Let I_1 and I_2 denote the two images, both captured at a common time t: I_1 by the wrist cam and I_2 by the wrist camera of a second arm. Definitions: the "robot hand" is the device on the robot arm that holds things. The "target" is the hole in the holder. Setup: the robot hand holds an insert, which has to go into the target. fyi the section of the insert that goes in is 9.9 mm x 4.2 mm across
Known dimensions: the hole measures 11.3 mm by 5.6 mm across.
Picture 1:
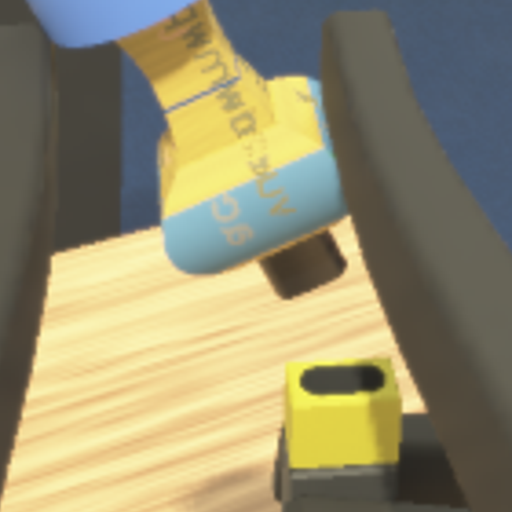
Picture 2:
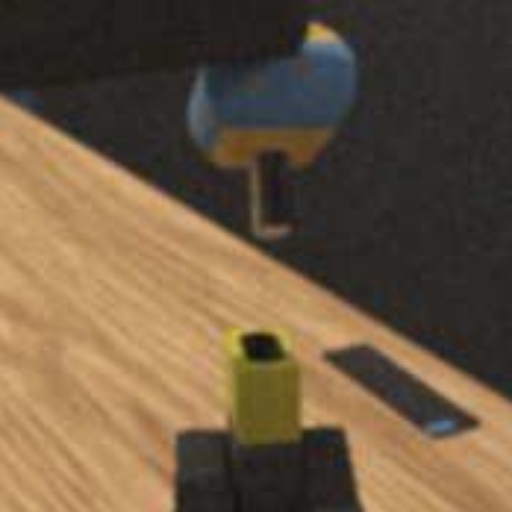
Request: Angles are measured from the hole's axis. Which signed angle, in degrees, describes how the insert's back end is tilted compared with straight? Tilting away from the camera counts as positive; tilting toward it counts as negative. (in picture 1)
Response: -2°
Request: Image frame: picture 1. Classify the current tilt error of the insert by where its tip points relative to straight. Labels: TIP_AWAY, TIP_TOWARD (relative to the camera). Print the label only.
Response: TIP_AWAY
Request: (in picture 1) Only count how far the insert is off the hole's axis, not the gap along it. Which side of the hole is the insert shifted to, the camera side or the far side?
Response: The far side, 1.4 mm.
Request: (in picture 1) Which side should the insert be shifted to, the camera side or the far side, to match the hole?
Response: The camera side, 1.4 mm.
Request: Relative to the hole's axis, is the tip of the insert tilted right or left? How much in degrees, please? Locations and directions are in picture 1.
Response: right, 25 degrees
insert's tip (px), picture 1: [312, 280]
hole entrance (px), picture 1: [342, 379]
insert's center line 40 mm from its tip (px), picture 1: [170, 26]
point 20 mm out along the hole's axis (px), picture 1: [348, 253]
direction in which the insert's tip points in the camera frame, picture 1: [0.42, 0.81, 0.42]
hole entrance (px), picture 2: [261, 346]
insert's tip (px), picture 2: [272, 231]
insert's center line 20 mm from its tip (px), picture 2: [267, 80]
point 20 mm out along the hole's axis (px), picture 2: [260, 199]
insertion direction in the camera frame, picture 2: [0.00, 0.92, 0.40]
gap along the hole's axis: 14.5 mm
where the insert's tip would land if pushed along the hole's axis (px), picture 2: [273, 334]
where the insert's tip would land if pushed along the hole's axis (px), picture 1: [309, 370]
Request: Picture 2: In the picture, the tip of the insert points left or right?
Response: right
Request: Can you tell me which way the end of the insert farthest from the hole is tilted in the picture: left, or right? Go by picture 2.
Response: Left
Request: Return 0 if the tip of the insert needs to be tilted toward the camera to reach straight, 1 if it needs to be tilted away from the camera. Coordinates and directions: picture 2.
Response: 1
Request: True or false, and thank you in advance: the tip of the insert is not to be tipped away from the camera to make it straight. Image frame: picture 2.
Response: False
